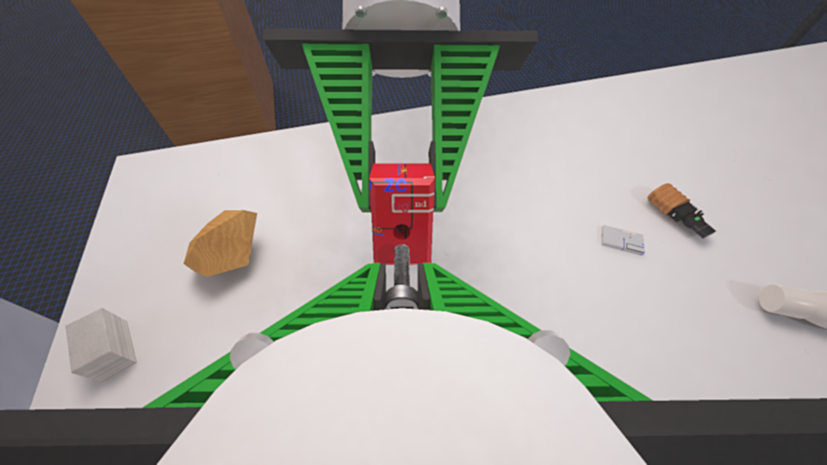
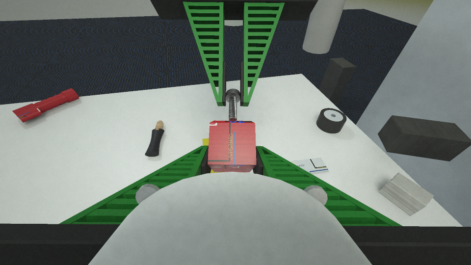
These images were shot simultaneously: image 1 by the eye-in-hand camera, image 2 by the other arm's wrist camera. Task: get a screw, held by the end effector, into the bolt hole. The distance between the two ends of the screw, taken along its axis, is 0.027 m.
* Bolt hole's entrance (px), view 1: (401, 232)
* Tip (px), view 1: (401, 249)
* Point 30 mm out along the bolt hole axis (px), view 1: (401, 270)
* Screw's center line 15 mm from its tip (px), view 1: (401, 279)
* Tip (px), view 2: (232, 120)
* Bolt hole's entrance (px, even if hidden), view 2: (232, 131)
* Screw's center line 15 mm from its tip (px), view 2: (232, 104)
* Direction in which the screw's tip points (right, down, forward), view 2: [-0.01, 0.81, -0.58]
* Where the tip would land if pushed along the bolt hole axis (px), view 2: (232, 132)
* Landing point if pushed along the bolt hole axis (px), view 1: (401, 238)

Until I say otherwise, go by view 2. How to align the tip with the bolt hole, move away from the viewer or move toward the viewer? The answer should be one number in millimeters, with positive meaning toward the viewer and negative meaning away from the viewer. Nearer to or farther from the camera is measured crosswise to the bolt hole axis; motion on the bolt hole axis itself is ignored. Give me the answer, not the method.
+3

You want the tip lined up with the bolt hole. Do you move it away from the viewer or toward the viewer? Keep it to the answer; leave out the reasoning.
Toward

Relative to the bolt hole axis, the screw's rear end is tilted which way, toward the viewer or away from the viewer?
Away

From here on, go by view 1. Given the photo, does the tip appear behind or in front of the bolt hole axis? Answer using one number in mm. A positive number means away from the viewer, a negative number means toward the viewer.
+3

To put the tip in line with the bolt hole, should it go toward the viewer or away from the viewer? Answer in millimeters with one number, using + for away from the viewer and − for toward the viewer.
-3
